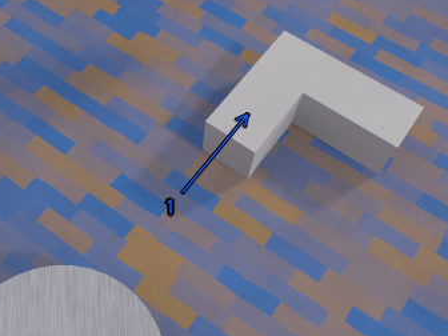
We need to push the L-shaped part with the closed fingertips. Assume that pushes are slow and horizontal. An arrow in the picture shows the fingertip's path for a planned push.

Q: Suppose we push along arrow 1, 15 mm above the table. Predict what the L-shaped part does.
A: It slides, and turns clockwise by about 15° (seen from above).
